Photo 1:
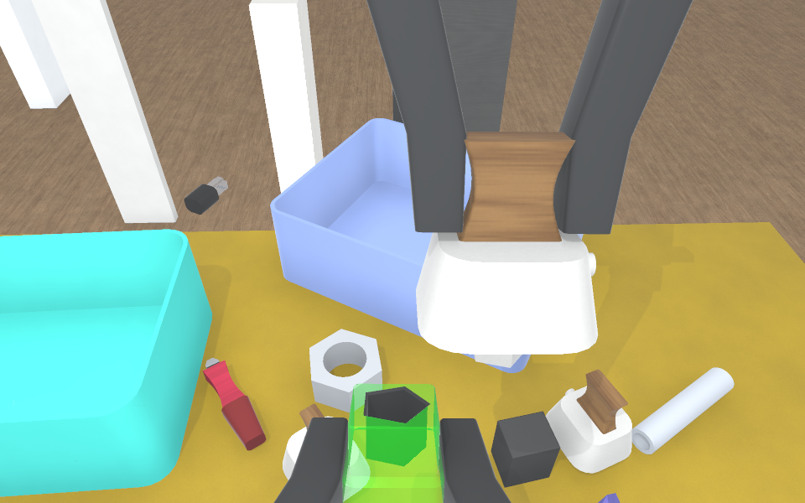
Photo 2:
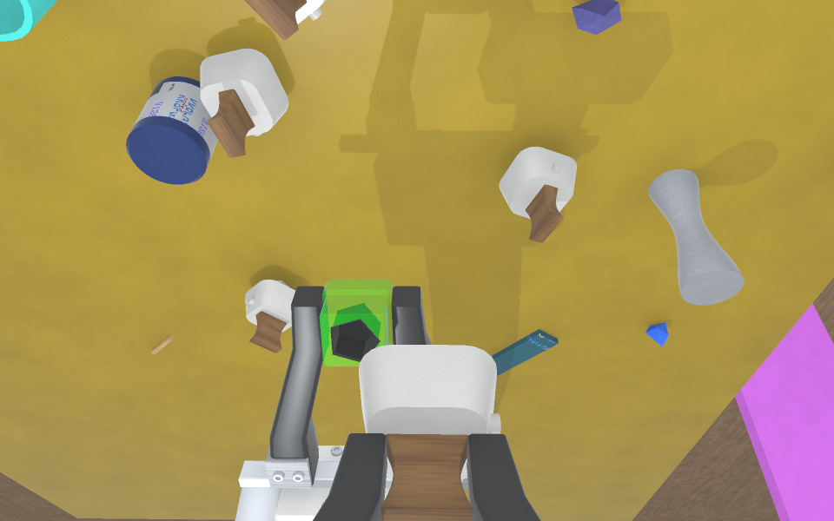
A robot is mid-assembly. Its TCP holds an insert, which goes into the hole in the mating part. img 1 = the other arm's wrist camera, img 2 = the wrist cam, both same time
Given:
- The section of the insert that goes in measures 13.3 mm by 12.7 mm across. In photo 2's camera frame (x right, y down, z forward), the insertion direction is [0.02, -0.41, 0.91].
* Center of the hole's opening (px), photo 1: [394, 403]
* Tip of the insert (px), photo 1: [496, 351]
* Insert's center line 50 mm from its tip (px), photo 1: [516, 141]
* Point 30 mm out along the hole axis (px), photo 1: [395, 285]
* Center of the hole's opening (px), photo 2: [353, 341]
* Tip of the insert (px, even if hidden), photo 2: [427, 363]
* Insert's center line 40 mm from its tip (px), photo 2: [426, 478]
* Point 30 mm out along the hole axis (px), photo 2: [340, 399]
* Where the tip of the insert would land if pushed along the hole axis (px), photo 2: [427, 339]
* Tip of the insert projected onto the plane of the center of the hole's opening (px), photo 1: [493, 402]
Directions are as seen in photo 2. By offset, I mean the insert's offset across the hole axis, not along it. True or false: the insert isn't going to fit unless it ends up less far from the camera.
False
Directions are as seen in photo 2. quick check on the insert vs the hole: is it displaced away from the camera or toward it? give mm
toward the camera, 3.6 mm
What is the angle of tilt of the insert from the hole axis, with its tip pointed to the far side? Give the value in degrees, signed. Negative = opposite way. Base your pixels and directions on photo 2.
-9.1
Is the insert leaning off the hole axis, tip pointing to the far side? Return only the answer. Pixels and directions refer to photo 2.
No
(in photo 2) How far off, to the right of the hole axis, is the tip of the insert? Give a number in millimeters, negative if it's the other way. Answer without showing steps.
23.7
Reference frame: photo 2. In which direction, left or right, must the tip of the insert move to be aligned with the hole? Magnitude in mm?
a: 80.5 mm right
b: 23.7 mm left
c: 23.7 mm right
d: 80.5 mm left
b
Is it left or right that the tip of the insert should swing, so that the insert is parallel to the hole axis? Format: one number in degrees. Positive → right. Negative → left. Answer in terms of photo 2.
0.6
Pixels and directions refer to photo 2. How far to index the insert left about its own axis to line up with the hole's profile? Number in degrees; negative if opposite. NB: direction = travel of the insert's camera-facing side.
0.0
